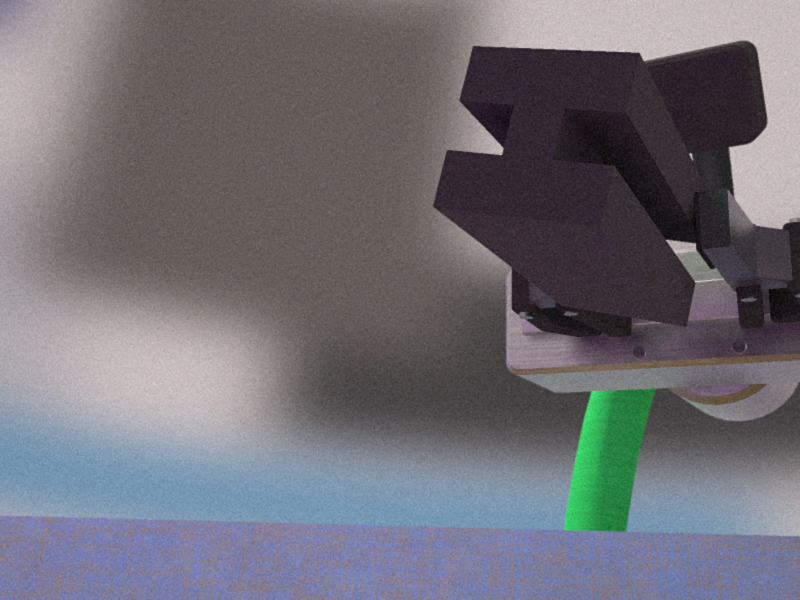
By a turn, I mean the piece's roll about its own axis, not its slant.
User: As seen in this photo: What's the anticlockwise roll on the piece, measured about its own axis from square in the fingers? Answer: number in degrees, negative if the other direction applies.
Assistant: -14
